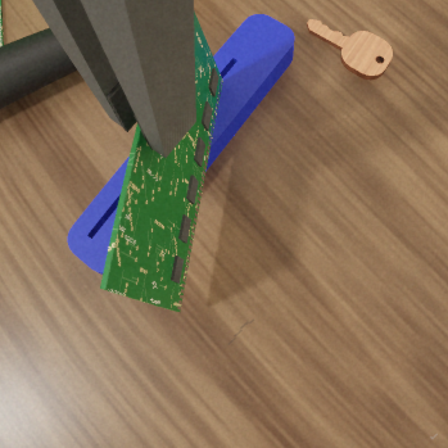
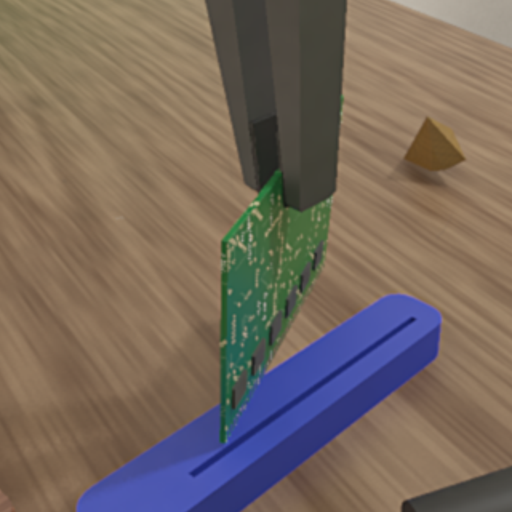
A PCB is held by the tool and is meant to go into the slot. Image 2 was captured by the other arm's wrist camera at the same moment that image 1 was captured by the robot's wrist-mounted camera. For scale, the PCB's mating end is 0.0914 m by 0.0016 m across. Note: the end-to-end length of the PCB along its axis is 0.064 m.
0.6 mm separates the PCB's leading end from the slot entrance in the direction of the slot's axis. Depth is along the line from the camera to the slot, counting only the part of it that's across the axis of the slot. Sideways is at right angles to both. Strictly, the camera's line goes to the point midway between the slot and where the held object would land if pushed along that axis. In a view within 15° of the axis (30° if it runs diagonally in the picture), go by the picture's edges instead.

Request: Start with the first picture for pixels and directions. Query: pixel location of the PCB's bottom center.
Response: (200, 189)

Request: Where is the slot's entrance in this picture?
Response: (164, 143)

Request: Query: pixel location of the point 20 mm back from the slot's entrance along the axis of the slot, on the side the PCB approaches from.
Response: (154, 122)

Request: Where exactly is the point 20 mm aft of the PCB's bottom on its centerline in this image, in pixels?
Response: (186, 171)

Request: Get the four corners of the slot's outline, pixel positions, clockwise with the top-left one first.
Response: (230, 60), (235, 63), (94, 235), (89, 232)

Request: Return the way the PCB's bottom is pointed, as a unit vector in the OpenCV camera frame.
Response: [0.17, 0.39, 0.90]

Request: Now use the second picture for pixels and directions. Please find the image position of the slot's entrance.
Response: (317, 386)

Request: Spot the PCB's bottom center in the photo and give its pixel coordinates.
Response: (279, 342)

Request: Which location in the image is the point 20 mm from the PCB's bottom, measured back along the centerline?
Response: (283, 291)

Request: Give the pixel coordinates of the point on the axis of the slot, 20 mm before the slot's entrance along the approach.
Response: (314, 332)

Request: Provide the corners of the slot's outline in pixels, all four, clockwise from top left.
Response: (192, 470), (409, 318), (414, 321), (198, 474)

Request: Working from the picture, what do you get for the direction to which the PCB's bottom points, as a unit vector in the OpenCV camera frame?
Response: [-0.18, 0.74, 0.64]

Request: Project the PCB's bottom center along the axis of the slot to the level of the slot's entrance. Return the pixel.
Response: (279, 343)

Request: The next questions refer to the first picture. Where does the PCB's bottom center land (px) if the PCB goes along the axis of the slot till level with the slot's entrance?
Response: (200, 190)

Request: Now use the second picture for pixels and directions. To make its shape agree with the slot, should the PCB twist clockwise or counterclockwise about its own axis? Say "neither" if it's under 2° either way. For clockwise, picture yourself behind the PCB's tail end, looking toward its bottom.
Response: clockwise

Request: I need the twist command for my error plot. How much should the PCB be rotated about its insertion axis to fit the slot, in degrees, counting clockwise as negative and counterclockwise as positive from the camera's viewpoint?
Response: -27°

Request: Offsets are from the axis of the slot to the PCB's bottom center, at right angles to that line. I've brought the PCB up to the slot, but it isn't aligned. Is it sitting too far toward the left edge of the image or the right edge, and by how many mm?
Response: The left edge, 10 mm

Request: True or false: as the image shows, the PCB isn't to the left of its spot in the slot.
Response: False

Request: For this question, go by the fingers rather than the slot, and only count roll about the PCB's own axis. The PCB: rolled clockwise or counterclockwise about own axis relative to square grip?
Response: counterclockwise

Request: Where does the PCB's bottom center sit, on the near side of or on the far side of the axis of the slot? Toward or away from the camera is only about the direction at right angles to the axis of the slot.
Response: far side

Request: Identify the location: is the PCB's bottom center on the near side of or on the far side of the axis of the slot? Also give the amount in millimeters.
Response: 21 mm to the far side

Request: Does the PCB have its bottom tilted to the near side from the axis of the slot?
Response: no

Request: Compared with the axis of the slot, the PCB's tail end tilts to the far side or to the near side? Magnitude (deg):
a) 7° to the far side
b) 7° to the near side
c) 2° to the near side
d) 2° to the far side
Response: c

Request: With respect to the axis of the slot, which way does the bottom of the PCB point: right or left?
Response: left

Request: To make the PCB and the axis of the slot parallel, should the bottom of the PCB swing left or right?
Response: right
